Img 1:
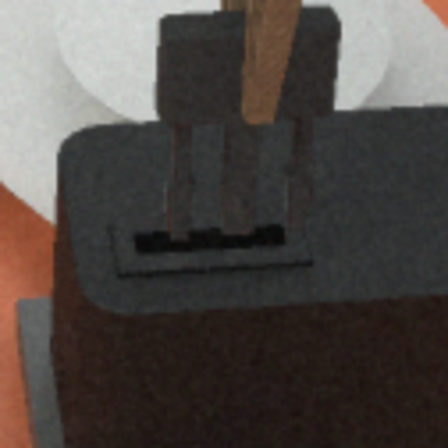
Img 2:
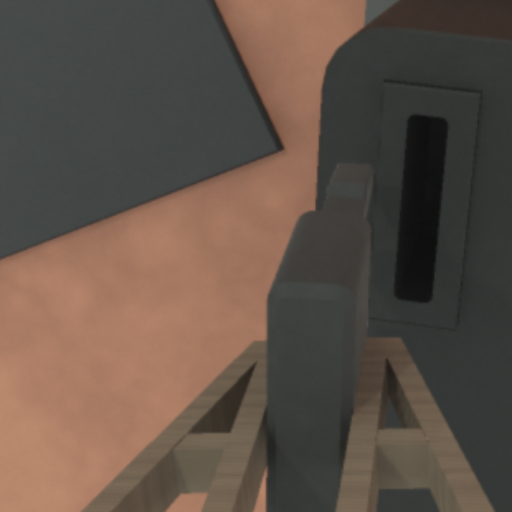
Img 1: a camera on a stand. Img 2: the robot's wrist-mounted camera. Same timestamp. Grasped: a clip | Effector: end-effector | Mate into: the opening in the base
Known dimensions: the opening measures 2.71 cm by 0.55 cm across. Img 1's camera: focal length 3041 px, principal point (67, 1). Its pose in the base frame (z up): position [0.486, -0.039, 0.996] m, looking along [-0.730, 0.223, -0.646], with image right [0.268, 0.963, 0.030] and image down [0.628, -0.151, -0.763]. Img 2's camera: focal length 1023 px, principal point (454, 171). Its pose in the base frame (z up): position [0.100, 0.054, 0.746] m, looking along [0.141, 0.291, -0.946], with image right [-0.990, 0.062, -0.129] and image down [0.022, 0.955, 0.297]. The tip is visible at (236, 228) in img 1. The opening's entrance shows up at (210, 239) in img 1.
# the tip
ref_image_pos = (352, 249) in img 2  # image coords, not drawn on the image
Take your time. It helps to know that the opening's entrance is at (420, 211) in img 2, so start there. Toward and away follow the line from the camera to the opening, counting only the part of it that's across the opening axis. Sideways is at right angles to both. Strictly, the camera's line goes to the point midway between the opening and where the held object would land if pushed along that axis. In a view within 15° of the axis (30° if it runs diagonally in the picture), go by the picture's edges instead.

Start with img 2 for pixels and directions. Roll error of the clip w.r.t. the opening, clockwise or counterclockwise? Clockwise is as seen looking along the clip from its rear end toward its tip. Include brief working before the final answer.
Across its tip, its midline runs from (334, 248) to (370, 250)
Matched to the opening, that would run from (334, 248) to (370, 251)
So it's rolled about 2° counterclockwise
=> counterclockwise

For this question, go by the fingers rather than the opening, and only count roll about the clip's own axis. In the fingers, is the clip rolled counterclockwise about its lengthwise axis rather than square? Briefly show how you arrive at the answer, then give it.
Across its tip, its midline runs from (334, 248) to (370, 250)
Square in the fingers, that would run from (334, 250) to (370, 249)
So it's rolled about 5° clockwise
=> no

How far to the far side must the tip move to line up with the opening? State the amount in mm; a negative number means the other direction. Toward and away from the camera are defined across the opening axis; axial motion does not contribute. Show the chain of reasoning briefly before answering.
Img 2: tip at (352, 249), opening at (420, 211)
Img 1: tip at (236, 228), opening at (210, 239)
Let g be the gap along the axis, d the offset away from img 2's camera, and s the offset to the right in img 2
s ≈ -5.4 mm
In img 2 it looks 8.2 mm out along the axis: 0.37 g + 0.93 d + 0.05 s = 8.2
In img 1 it looks 2.3 mm out along the axis: 0.71 g - 0.12 d + 0.69 s = 2.3
Solving: g = 9.4 mm, d = 5.4 mm
=> -5.4

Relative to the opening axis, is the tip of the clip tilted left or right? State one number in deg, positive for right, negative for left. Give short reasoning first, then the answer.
Tip at (352, 249)
30 mm back along its center line: (325, 366)
If it were straight, that would be at (286, 359)
The difference has a component of 37.6 px right
At about 9.89 px/mm, that's 37.6 / 9.89 = 3.8 mm
Its rear end leans asin(3.8 / 30) = 7° that way, so its tip points left
=> -7
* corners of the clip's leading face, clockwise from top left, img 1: (166, 224), (299, 215), (305, 231), (171, 241)
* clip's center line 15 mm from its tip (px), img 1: (240, 157)
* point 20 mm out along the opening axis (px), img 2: (392, 268)
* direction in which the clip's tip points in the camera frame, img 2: [0.00, -0.32, 0.95]
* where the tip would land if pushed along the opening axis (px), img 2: (368, 224)
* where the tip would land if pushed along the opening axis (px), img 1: (232, 266)

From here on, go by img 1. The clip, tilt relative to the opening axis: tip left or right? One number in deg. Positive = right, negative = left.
+1
